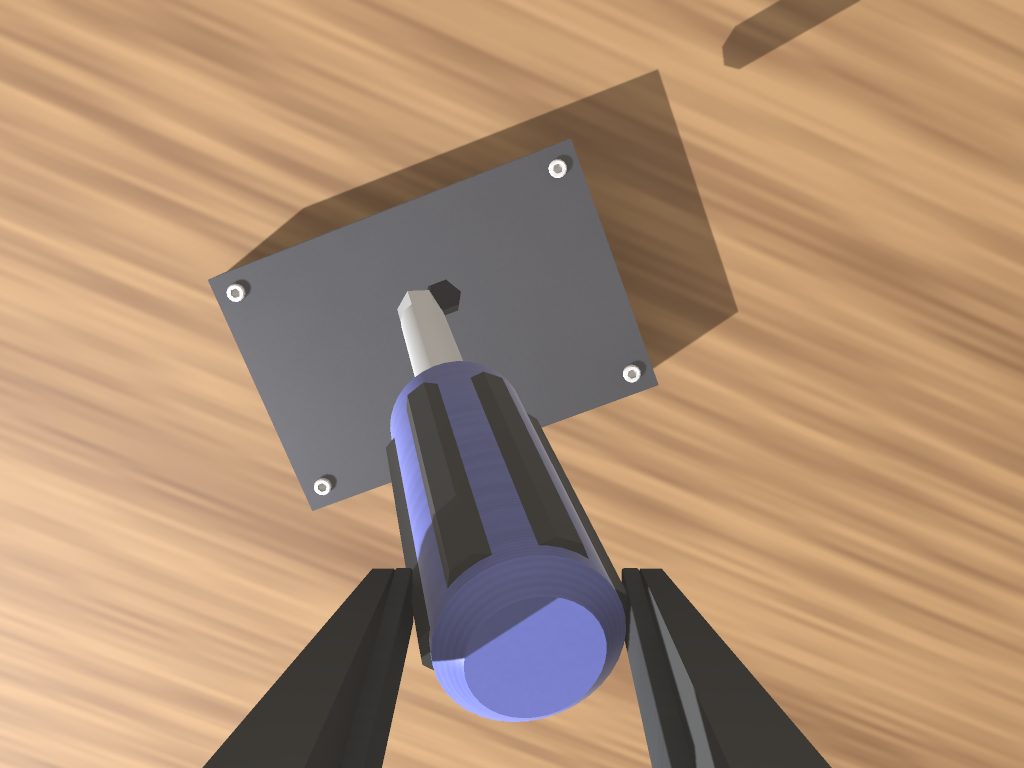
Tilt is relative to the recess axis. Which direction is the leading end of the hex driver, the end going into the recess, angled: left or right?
left

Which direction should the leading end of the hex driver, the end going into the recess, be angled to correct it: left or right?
right

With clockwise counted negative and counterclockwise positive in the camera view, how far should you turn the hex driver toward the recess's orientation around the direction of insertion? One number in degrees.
+20.8°

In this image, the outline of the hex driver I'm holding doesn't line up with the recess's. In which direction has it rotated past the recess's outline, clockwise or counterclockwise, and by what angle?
Clockwise, 20.8°.

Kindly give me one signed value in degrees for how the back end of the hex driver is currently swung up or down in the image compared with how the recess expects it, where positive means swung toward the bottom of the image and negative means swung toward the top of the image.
+8.4°

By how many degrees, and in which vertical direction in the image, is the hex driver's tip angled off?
8.4° up

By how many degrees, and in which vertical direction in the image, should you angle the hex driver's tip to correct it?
8.4° down

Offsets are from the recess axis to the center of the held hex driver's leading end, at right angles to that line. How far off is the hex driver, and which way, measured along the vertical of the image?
3.8 mm toward the top

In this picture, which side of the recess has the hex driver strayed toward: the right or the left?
It has strayed toward the left.
